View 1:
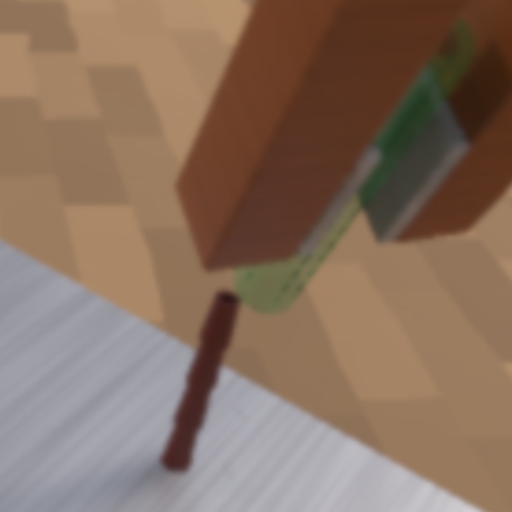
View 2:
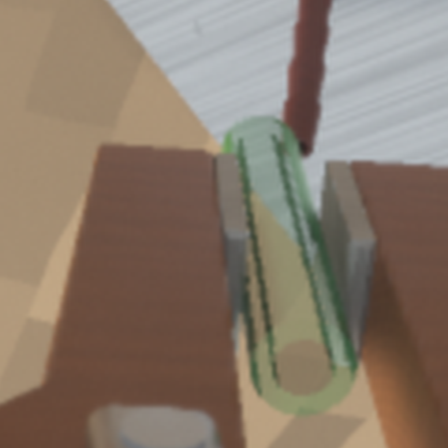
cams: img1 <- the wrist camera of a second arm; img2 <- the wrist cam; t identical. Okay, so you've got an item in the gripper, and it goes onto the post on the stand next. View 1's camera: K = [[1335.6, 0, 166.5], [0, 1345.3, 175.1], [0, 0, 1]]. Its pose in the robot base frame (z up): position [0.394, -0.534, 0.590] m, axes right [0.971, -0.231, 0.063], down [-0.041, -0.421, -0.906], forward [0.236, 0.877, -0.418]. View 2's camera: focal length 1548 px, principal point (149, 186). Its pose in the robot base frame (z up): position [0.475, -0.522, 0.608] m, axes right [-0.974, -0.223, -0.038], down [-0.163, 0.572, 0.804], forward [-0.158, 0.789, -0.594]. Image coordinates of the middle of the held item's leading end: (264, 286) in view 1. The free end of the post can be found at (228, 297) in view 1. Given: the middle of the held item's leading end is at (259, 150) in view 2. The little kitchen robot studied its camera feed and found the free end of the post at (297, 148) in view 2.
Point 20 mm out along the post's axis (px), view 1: (275, 150)
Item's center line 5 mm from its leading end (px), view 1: (278, 265)
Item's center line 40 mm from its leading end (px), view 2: (295, 327)
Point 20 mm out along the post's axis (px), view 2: (280, 296)
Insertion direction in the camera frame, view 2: [0.15, -0.69, 0.71]
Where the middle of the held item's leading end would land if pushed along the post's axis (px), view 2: (261, 136)
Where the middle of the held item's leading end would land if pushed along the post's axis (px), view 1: (259, 301)

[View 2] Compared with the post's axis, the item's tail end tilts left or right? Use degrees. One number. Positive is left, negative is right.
-6.9

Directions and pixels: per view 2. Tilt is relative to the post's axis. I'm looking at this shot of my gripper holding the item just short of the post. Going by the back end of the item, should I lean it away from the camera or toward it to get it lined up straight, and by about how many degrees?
Away from the camera, 24.1°

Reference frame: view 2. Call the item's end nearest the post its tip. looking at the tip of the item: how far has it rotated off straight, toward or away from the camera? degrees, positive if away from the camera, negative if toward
+24.1°

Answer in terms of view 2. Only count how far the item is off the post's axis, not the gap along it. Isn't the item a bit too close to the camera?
Yes

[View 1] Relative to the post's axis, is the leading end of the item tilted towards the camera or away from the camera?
Away

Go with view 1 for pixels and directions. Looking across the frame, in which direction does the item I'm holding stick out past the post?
To the right.

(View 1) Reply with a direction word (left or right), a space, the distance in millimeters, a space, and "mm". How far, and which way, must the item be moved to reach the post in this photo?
left 3.6 mm

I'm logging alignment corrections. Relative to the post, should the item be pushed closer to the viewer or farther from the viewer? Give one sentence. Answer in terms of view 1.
It should be pushed closer to the viewer.
